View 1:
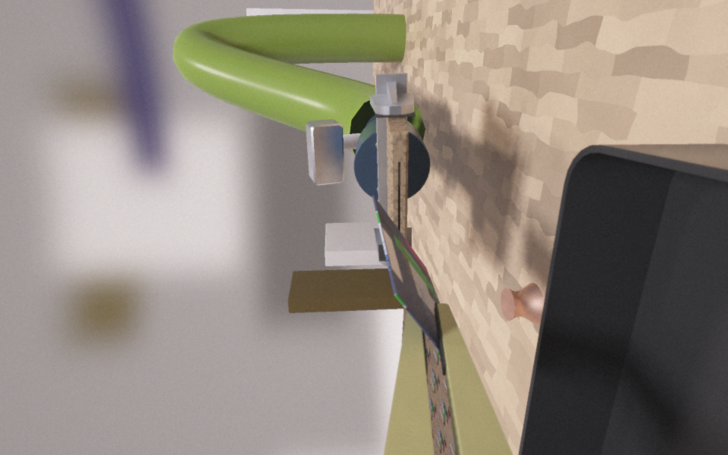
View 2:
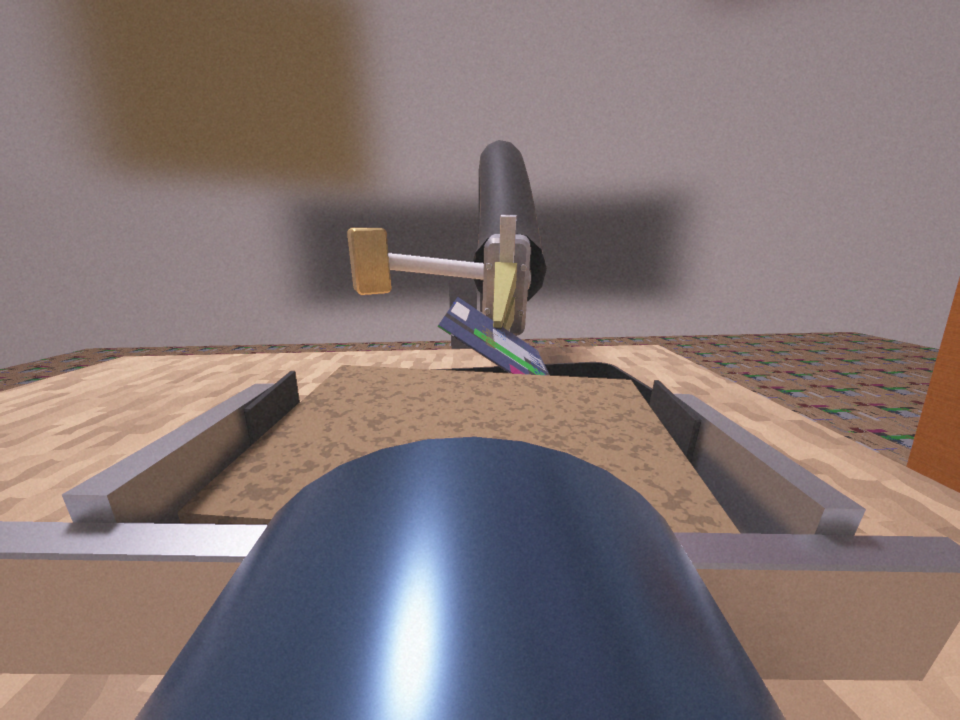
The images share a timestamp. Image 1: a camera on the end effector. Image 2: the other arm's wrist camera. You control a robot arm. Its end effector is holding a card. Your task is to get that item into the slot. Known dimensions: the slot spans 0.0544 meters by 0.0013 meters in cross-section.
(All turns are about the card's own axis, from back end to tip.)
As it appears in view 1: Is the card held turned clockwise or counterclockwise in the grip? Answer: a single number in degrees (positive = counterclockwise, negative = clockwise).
32

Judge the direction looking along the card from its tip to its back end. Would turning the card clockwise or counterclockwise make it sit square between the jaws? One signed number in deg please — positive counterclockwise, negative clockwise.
32
